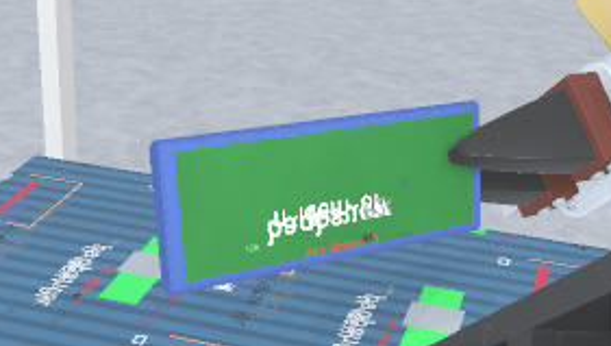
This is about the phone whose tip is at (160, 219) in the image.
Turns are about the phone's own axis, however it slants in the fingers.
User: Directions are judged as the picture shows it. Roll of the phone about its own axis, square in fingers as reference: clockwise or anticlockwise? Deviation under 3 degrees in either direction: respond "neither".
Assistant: clockwise
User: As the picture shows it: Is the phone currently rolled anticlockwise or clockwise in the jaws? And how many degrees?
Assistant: clockwise, 31 degrees
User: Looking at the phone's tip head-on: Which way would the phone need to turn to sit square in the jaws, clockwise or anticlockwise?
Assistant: anticlockwise
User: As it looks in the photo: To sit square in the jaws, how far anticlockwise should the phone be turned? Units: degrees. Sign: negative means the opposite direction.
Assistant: +31
